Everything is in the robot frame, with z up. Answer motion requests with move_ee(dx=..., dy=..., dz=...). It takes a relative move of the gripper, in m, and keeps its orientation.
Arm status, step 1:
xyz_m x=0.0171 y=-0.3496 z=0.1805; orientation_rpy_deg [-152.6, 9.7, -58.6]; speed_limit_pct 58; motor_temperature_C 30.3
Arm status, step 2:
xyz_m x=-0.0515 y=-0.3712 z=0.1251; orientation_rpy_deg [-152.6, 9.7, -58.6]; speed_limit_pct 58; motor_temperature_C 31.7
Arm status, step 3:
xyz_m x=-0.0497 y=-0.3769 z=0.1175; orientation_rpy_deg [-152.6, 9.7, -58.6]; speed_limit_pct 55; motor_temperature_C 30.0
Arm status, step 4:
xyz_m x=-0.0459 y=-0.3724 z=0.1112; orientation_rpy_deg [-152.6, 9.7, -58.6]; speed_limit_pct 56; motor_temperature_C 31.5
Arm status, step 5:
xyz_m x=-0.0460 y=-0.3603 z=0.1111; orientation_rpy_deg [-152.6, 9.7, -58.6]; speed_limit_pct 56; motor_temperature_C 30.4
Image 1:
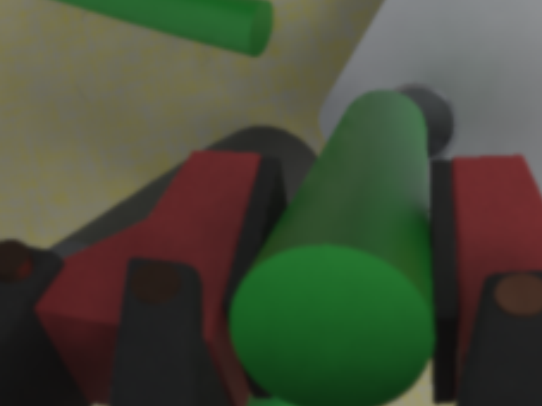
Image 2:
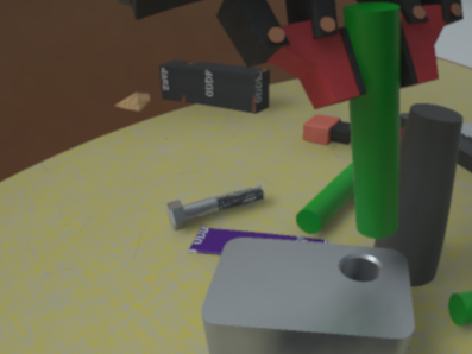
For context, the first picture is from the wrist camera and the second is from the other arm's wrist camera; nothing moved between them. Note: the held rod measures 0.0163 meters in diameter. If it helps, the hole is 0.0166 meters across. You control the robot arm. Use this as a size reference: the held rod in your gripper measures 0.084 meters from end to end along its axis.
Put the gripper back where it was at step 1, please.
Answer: move_ee(dx=0.0631, dy=0.0107, dz=0.0694)
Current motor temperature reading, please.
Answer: 30.4 C
